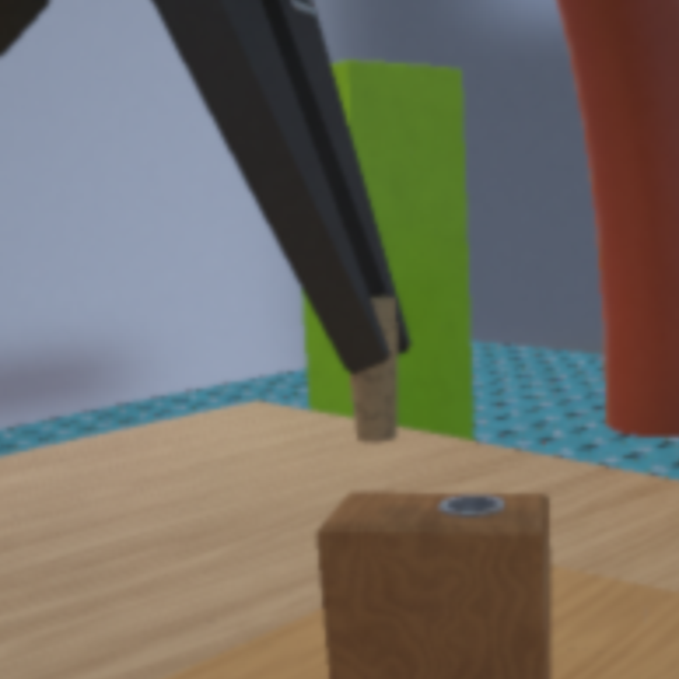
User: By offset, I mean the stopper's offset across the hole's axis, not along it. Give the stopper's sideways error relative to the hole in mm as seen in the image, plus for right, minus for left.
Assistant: -25.7 mm
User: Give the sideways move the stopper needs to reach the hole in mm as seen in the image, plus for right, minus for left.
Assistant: +25.7 mm
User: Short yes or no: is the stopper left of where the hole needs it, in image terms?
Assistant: Yes
